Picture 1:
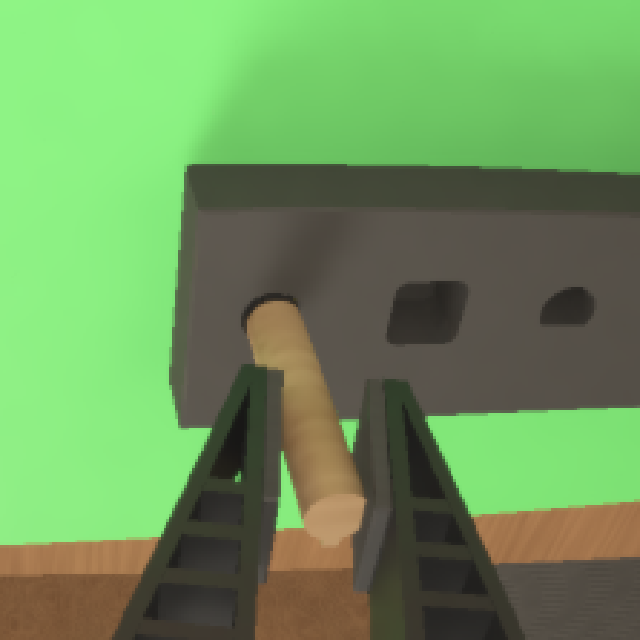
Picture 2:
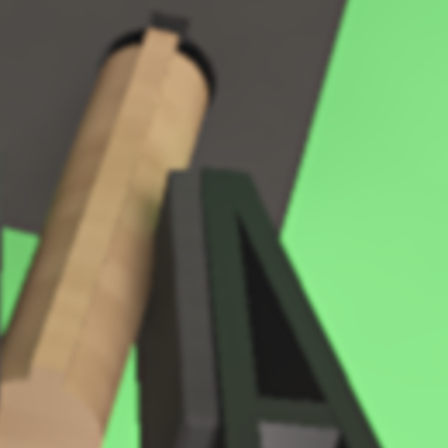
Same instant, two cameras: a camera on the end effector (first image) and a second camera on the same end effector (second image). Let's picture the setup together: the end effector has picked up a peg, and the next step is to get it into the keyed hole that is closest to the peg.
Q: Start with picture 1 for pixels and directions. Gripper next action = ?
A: It's lined up and straight, so slide it straight in.
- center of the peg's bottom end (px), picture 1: (274, 324)
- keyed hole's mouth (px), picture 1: (271, 317)
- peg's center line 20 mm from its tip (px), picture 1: (302, 409)
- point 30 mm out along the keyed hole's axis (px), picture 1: (314, 449)
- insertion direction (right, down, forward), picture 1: [-0.13, -0.68, 0.72]
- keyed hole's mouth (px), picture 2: (155, 78)
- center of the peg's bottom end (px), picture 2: (151, 92)
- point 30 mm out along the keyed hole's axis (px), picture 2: (78, 309)
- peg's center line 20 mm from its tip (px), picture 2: (101, 241)
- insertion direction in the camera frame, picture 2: [0.31, -0.62, 0.72]
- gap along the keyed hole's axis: 1.8 mm
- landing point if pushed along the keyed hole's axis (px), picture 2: (155, 79)
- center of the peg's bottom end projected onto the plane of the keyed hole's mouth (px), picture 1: (271, 317)
